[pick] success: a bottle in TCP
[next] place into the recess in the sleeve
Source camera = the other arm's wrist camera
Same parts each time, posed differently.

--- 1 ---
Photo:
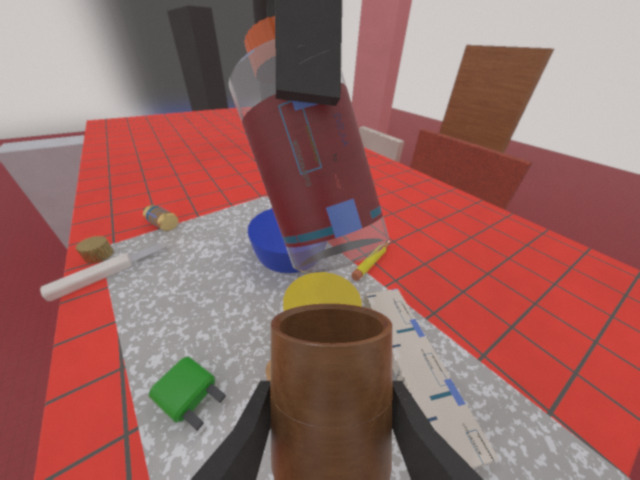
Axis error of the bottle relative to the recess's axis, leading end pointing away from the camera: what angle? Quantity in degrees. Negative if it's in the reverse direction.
10

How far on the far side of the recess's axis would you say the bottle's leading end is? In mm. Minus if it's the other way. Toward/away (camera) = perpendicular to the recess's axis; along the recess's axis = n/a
1
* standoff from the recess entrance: 30 mm

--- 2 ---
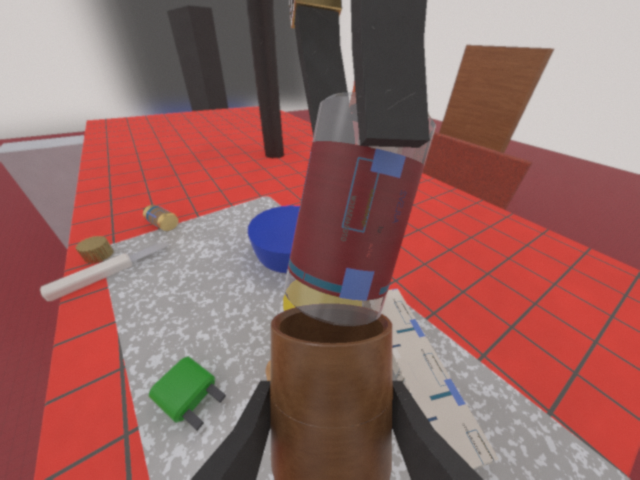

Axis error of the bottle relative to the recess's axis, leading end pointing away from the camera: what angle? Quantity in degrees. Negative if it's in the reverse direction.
11

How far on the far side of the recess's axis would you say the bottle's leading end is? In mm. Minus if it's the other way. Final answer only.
1
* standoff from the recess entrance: 9 mm

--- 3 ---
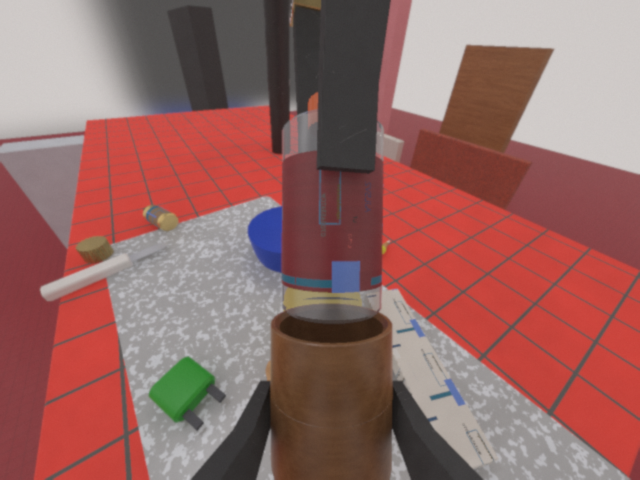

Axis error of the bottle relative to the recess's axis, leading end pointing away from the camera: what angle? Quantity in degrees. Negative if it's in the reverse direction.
0

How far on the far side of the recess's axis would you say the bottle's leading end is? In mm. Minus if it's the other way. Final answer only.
0
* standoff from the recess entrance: 5 mm

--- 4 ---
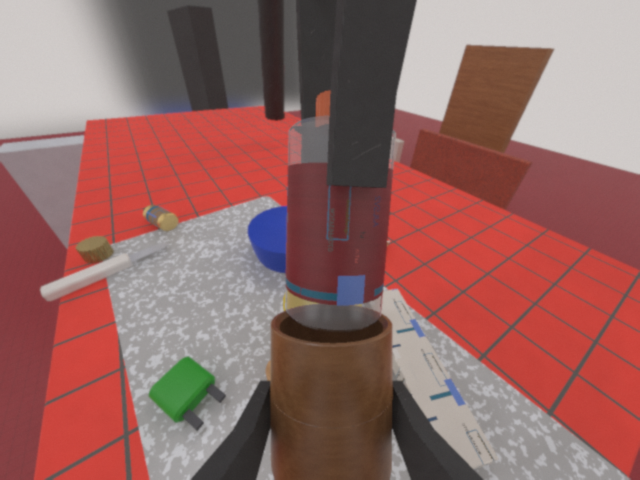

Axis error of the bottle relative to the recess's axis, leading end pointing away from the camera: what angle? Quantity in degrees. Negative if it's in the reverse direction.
8

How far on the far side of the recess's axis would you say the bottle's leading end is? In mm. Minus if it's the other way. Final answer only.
5
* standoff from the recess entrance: 3 mm

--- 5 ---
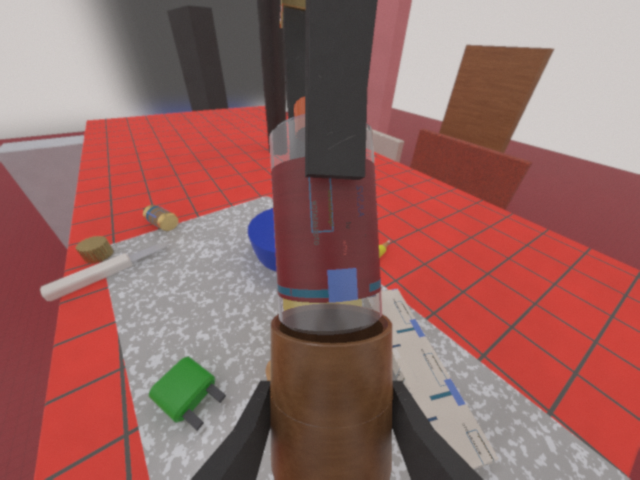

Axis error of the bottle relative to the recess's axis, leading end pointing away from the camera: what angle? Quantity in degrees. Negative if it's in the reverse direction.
-1

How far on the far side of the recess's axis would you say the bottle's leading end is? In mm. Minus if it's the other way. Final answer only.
-3
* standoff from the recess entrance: 2 mm
